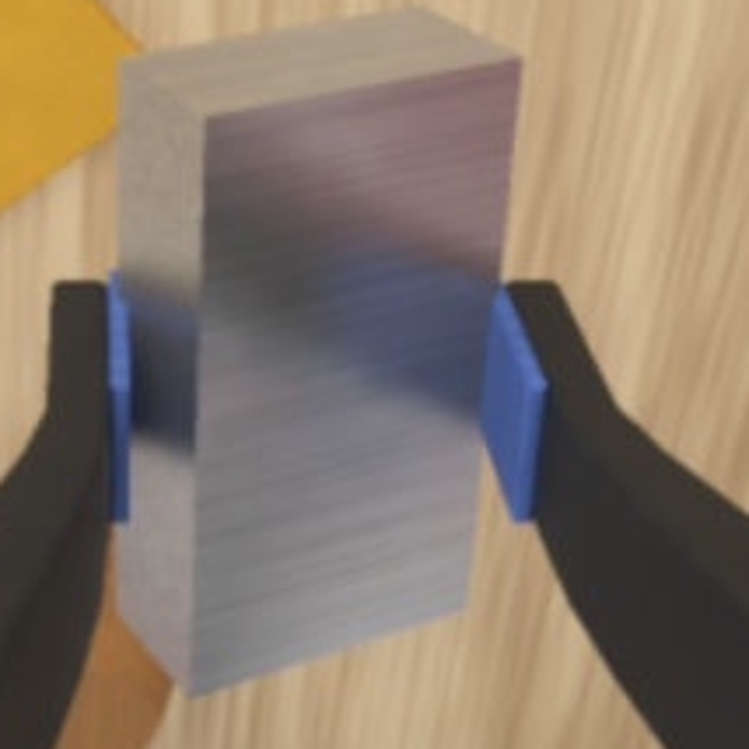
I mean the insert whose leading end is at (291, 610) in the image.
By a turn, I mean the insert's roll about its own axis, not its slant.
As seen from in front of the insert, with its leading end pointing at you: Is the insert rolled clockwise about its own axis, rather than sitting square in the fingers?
Yes
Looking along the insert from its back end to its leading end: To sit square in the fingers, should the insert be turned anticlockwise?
No
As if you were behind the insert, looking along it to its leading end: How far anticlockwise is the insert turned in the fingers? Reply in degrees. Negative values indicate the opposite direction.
26.1
